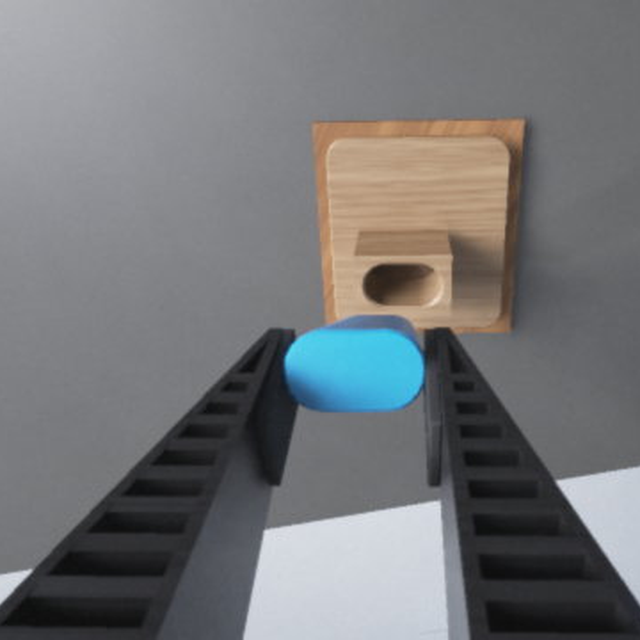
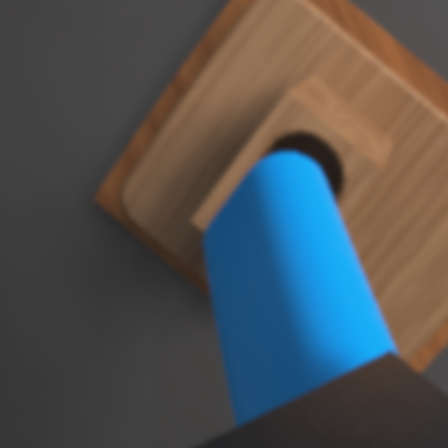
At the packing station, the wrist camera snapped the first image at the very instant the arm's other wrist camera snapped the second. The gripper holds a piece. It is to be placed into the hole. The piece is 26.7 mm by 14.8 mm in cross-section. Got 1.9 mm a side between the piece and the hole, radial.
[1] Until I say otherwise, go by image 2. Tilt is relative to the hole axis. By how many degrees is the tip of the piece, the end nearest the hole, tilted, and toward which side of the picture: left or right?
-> 21.0° to the left
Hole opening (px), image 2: (283, 196)
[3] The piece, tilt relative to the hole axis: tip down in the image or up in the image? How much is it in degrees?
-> 18.2 deg up
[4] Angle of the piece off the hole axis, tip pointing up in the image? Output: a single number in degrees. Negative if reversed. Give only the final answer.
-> 18.2
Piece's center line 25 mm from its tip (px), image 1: (371, 345)
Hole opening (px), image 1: (402, 286)
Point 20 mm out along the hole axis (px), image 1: (403, 312)
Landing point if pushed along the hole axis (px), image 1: (380, 287)
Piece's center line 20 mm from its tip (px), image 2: (283, 287)
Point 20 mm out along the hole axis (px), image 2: (259, 225)
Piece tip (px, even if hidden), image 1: (375, 337)
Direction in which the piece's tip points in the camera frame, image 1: [0.02, 0.16, 0.99]
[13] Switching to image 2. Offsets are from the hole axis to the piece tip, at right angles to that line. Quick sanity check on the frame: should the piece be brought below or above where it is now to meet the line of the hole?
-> Below
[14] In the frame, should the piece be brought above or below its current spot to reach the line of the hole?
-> Below
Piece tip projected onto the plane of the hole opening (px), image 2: (305, 164)
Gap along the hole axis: 35 mm
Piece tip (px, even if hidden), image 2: (263, 213)
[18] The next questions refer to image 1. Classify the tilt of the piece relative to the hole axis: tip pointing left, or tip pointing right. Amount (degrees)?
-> 1.3 deg right
